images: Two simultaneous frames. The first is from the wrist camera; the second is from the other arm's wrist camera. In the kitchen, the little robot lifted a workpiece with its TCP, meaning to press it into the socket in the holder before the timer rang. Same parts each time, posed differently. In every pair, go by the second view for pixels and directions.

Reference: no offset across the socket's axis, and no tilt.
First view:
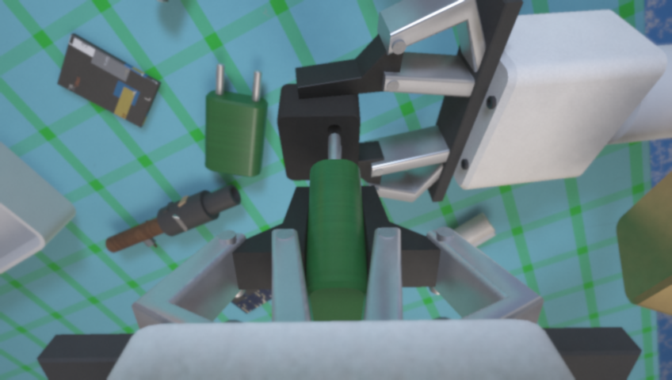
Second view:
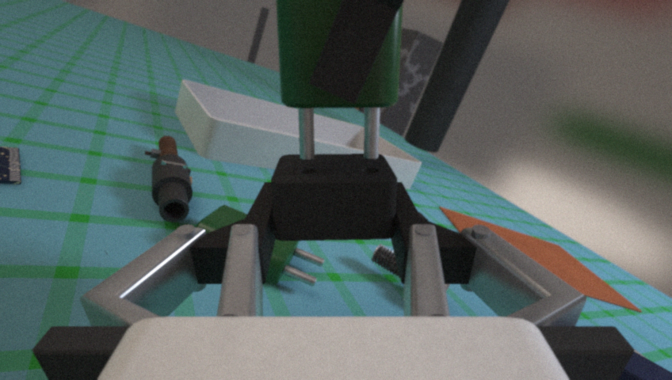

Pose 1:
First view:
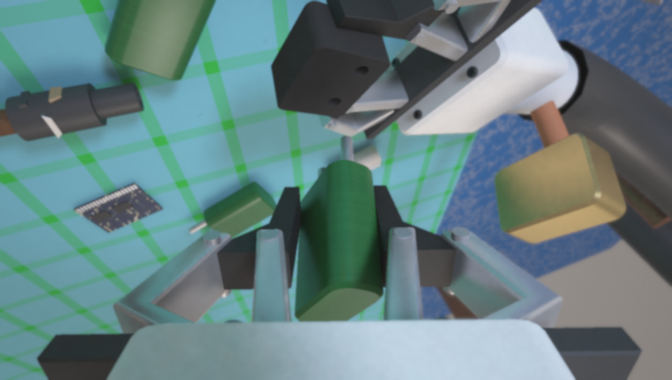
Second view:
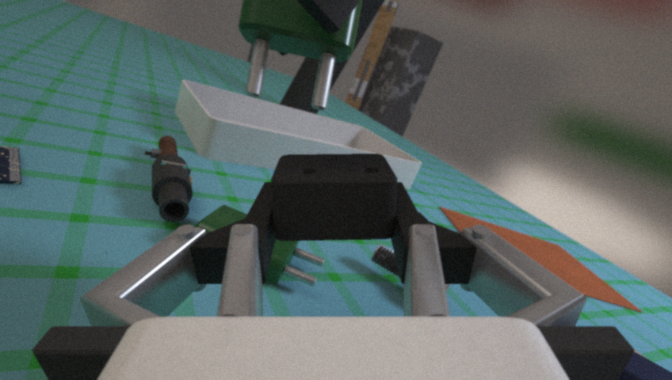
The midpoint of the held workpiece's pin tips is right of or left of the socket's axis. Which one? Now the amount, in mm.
15 mm left

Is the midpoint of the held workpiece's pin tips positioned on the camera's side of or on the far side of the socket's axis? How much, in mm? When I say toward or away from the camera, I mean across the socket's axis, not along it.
2 mm to the far side

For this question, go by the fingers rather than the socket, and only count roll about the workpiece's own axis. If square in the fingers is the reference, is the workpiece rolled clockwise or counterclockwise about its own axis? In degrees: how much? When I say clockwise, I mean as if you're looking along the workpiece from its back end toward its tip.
28° clockwise

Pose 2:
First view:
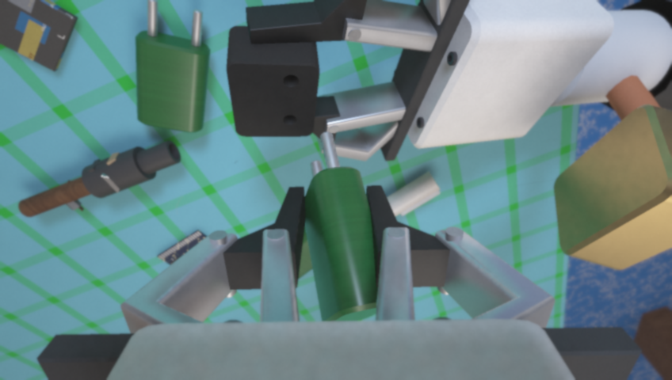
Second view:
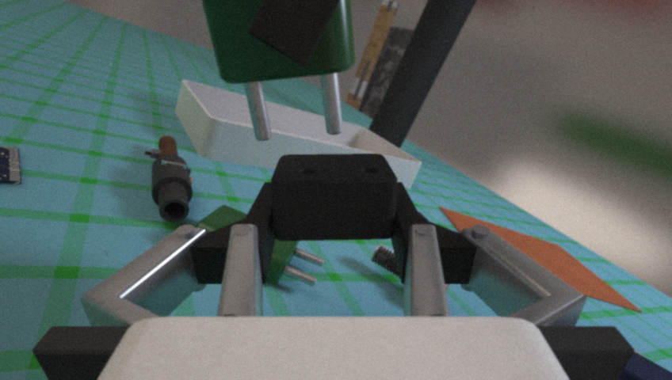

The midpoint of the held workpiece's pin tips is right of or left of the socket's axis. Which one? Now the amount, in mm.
11 mm left

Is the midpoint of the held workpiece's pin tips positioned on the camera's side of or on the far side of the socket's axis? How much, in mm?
11 mm to the camera's side

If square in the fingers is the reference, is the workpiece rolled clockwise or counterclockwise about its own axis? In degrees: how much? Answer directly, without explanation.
14° clockwise

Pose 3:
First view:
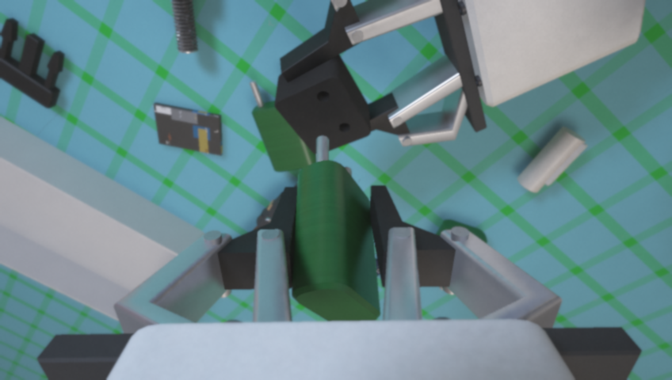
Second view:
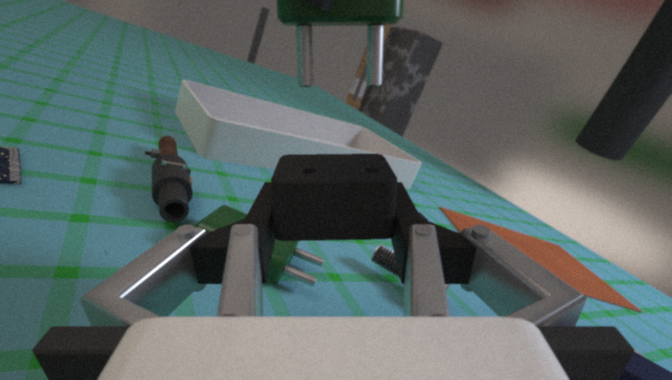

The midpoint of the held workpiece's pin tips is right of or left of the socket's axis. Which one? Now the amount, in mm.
0 mm

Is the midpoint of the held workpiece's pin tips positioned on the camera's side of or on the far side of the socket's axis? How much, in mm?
0 mm

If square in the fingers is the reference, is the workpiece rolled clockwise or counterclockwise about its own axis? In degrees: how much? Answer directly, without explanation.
27° counterclockwise

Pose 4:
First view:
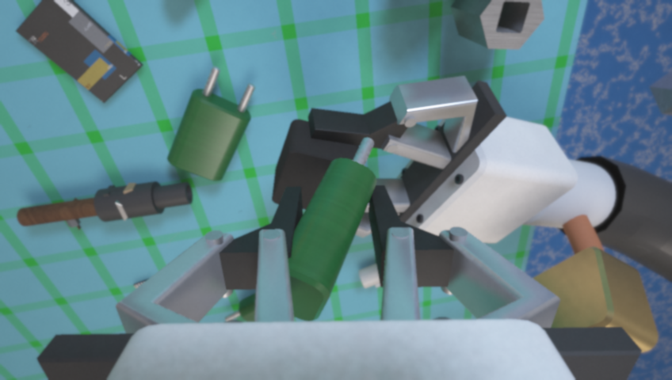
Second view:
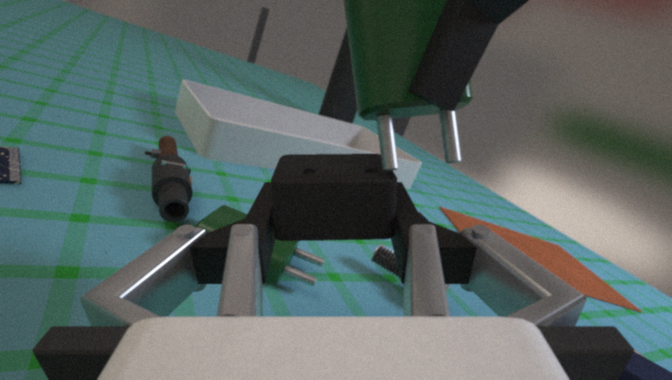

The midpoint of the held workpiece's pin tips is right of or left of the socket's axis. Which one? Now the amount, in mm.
24 mm right

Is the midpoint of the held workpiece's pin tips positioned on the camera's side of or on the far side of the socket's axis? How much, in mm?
2 mm to the camera's side

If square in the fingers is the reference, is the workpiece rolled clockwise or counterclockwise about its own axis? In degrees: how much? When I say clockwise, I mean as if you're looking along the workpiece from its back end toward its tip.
12° clockwise

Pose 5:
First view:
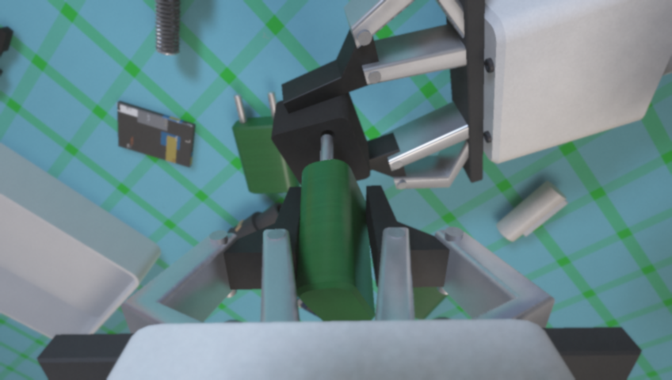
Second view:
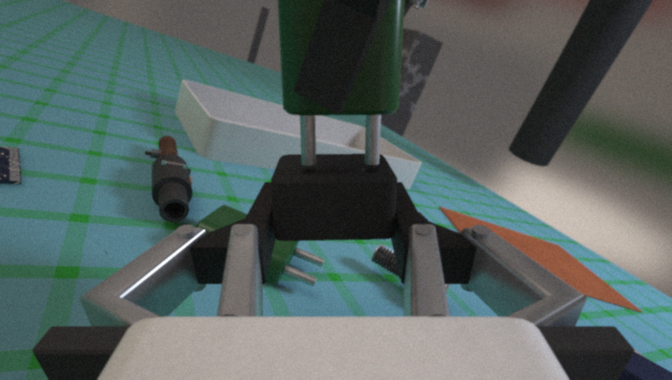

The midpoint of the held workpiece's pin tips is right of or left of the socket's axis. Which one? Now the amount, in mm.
0 mm

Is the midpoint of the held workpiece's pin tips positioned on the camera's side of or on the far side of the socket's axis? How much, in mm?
0 mm

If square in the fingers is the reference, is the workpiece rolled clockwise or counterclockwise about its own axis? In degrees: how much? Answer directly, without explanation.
18° counterclockwise
